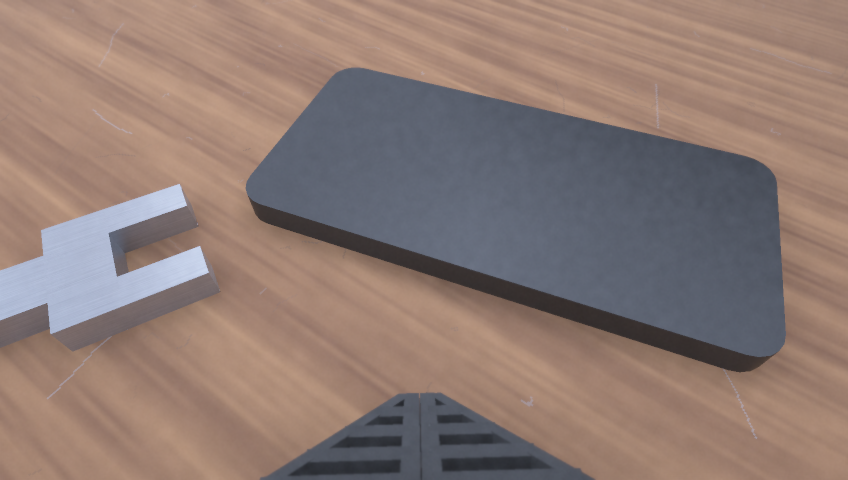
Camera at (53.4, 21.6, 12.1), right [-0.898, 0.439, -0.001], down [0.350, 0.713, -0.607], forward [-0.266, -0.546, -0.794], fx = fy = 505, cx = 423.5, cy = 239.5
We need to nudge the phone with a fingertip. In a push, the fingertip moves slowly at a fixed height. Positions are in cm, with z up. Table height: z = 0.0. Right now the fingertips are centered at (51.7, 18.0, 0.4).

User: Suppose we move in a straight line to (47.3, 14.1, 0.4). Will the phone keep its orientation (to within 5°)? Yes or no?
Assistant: Yes
